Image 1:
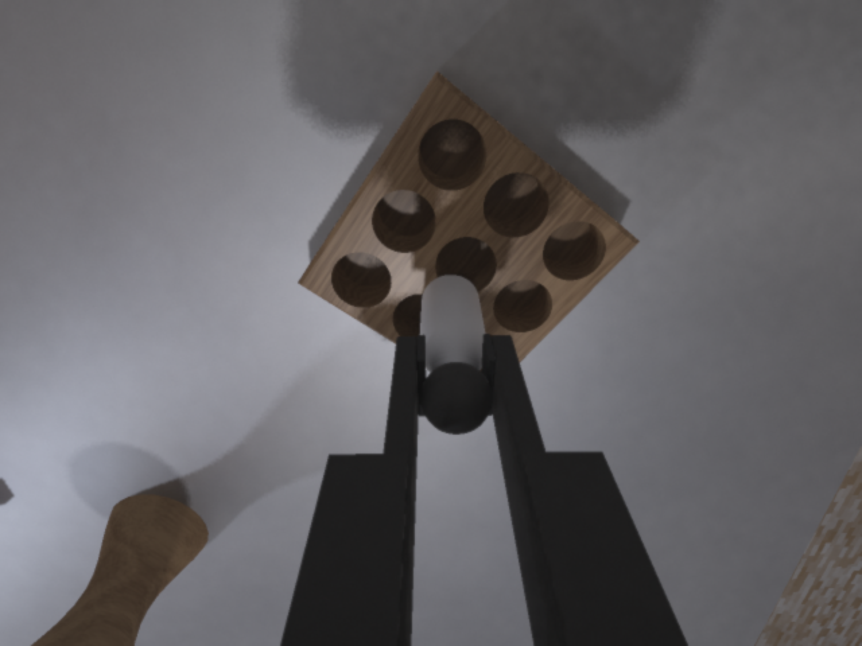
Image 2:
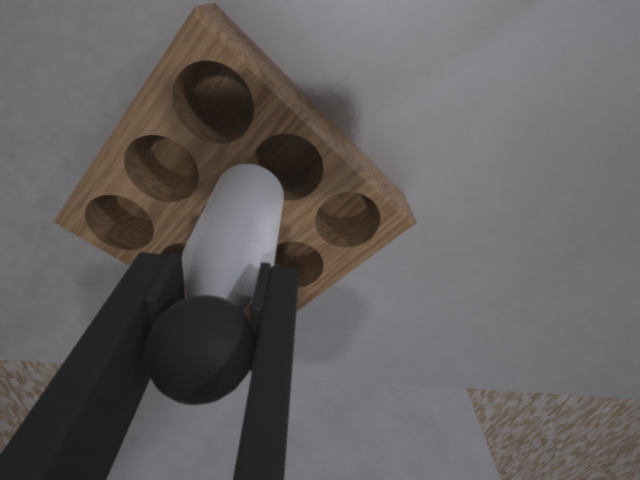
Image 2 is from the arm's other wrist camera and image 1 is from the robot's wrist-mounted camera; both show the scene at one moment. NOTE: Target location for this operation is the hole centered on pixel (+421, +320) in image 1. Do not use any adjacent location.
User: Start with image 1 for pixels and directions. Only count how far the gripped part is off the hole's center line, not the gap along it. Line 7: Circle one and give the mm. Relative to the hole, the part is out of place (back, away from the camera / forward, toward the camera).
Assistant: Forward, toward the camera, 10.1 mm
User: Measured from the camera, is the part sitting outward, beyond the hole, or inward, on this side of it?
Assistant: Inward
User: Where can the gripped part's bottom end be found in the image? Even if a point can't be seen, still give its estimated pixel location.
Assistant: [450, 300]
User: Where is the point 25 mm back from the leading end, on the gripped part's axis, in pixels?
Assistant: [452, 330]
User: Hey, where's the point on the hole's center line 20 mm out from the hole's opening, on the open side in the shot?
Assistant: [420, 344]
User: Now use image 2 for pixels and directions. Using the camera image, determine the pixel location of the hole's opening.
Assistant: [287, 169]
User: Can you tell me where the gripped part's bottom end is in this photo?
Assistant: [250, 194]
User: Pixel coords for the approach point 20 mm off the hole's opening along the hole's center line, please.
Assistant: [283, 197]
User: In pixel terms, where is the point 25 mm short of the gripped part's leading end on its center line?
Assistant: [237, 235]
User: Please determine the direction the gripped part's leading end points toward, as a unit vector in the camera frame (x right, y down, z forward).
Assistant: [-0.01, -0.58, 0.82]
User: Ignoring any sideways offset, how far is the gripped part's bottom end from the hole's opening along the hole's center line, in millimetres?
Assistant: 2.3 mm
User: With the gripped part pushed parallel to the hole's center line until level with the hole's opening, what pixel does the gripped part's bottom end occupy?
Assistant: [251, 191]
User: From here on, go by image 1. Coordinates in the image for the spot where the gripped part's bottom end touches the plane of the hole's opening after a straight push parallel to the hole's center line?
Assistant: [450, 298]
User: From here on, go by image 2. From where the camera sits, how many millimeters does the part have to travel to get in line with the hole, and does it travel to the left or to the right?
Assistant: 10.2 mm, to the right
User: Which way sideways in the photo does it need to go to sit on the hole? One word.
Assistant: right
